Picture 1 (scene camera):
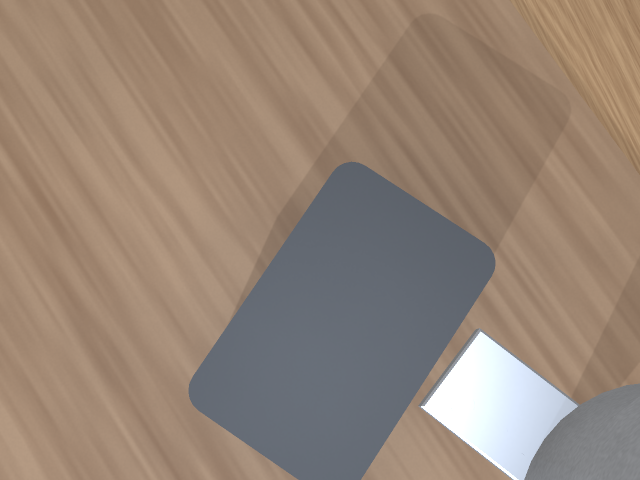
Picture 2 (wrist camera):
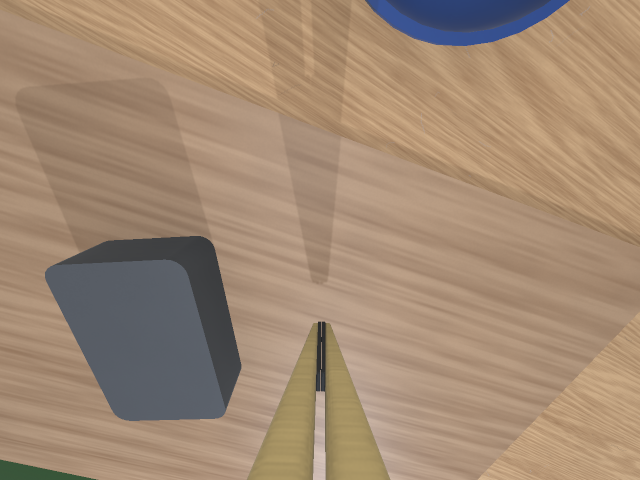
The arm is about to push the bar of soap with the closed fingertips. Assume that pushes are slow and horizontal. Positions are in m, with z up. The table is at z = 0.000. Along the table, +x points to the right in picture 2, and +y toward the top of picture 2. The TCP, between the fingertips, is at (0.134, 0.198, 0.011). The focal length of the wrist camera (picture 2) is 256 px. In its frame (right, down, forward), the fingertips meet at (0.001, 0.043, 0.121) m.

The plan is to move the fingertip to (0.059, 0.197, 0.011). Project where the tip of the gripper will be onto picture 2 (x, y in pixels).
(165, 330)

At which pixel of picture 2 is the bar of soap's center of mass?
(162, 331)

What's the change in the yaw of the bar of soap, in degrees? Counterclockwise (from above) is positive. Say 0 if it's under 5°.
0

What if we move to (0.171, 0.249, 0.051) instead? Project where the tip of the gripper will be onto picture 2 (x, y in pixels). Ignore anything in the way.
(463, 278)

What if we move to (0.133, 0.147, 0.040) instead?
(318, 469)
